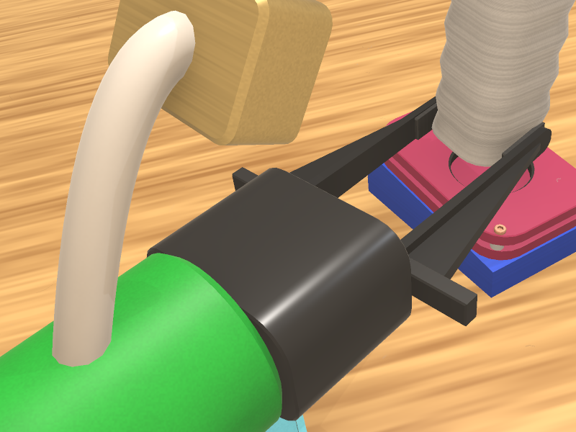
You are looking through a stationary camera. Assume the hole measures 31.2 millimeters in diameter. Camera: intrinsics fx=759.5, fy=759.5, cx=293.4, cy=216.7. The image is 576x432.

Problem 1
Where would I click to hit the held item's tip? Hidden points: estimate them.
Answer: [483, 147]

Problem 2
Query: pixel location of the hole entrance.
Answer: [491, 165]

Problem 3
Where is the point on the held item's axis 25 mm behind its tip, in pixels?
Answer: [493, 95]

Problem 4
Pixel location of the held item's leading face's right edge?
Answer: [512, 152]

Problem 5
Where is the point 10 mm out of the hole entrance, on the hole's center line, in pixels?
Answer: [494, 145]

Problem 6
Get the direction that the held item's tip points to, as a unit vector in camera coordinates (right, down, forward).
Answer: [0.03, 0.71, 0.71]

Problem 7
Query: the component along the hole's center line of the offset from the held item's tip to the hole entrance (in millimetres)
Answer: 6.6

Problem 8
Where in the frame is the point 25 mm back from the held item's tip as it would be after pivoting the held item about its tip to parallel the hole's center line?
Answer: [491, 95]

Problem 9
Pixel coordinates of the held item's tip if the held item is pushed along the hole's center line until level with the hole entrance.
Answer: [481, 160]

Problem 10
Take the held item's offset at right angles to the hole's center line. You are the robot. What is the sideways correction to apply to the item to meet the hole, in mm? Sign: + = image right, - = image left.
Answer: +4.0 mm

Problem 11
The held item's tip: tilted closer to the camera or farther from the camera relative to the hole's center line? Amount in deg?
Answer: 1° closer

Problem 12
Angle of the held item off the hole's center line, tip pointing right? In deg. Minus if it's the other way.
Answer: -1

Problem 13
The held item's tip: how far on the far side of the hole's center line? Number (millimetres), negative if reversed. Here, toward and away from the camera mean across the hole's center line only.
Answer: +2.1

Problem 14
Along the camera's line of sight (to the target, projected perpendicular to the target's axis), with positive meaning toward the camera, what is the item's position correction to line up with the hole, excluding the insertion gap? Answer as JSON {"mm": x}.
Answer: {"mm": 2.1}
